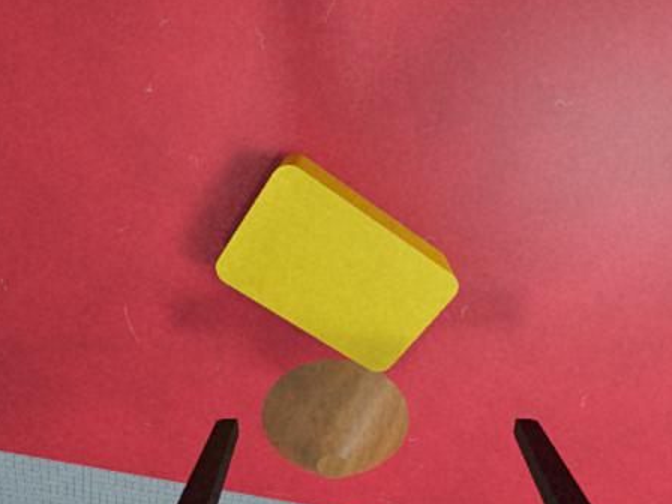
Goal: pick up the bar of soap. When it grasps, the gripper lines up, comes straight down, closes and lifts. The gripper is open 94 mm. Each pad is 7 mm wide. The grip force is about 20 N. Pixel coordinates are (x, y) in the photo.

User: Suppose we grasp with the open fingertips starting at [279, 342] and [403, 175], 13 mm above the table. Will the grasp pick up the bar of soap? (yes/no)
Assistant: yes
